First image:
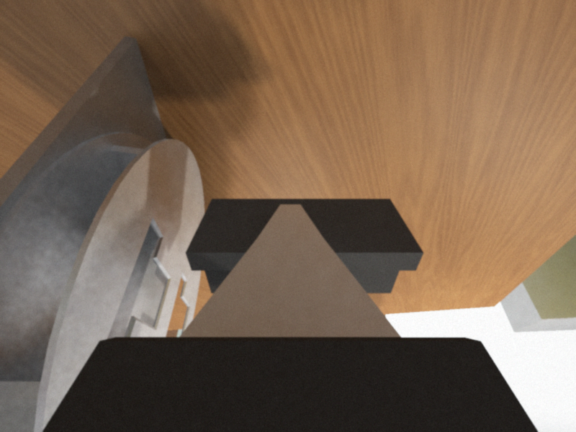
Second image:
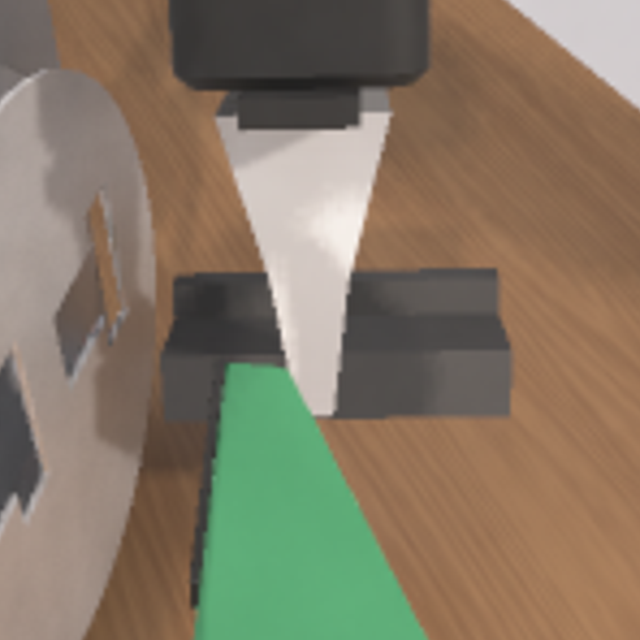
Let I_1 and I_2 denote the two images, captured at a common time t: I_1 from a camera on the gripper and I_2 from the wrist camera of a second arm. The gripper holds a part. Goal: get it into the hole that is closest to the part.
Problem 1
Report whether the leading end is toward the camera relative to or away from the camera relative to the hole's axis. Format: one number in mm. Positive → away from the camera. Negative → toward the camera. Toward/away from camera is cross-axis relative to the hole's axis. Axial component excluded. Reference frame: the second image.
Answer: +11.3
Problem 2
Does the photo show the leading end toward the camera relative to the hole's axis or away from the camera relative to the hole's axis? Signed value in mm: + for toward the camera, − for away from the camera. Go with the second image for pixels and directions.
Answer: -11.3
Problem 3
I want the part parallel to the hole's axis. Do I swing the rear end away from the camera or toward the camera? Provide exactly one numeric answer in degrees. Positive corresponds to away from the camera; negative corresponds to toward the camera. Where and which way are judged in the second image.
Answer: -8
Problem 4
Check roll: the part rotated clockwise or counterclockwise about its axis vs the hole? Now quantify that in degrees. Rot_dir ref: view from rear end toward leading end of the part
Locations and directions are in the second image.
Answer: Clockwise, 21°
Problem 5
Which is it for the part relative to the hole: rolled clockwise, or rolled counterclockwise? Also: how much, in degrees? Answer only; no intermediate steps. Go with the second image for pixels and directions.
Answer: Clockwise, 21°
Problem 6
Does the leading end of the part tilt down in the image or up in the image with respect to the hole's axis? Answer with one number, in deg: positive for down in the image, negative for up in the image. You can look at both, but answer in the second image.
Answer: +7
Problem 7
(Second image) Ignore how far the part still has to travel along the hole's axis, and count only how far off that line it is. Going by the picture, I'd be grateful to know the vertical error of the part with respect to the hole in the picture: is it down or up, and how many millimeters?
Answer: Down, 13.5 mm
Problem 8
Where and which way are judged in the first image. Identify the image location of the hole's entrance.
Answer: (150, 290)
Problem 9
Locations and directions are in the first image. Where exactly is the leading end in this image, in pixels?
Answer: (208, 252)
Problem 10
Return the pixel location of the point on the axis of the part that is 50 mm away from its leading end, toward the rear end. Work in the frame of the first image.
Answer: (321, 252)
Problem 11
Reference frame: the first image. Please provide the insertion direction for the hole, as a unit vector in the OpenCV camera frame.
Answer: [-0.98, -0.10, -0.15]
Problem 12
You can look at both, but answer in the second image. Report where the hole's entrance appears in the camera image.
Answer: (91, 298)
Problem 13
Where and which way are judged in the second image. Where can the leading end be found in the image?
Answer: (171, 362)
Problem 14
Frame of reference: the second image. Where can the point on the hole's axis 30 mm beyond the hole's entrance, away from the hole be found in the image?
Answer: (211, 310)
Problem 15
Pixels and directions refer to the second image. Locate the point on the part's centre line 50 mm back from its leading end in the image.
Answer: (373, 358)
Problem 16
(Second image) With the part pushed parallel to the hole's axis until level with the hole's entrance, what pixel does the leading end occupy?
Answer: (100, 354)
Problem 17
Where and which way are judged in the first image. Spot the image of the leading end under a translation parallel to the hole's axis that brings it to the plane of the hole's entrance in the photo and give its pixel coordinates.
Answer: (164, 249)
